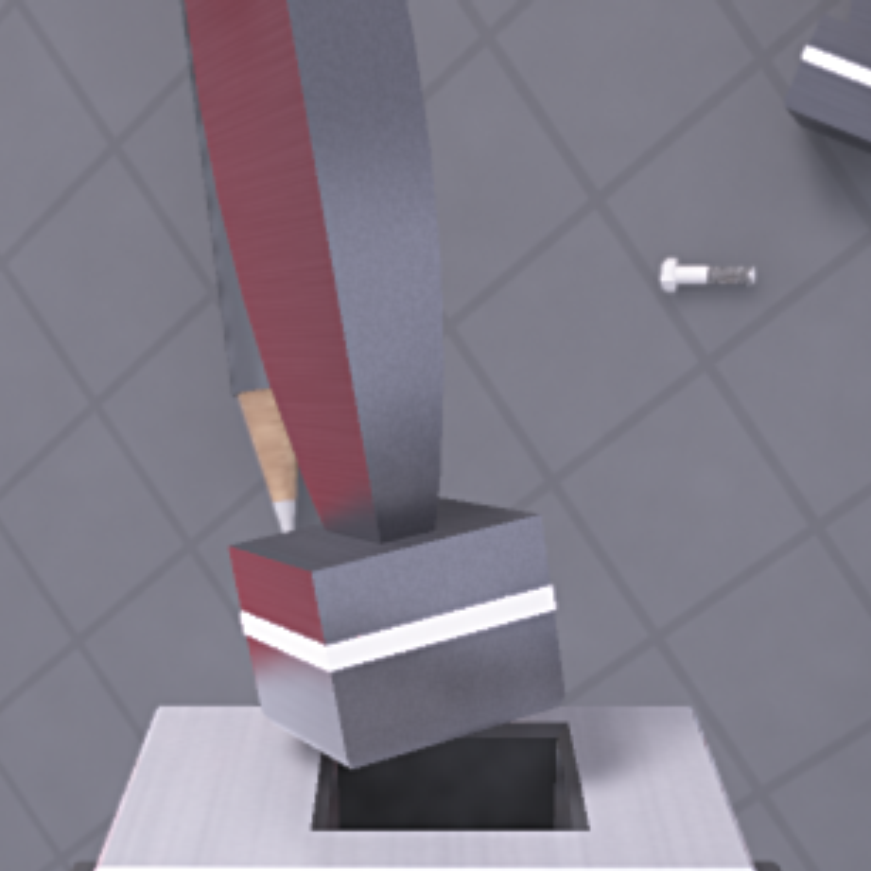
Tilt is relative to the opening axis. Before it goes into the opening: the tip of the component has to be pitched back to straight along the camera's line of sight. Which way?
Away from the lens
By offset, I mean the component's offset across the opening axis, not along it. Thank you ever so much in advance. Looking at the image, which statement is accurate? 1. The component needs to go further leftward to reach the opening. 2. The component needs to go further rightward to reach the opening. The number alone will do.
2
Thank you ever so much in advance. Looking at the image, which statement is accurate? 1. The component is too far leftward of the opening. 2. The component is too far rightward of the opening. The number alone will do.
1
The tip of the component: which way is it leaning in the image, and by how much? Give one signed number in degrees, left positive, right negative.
-9°
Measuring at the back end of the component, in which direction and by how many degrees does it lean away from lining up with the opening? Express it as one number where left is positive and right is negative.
+9°
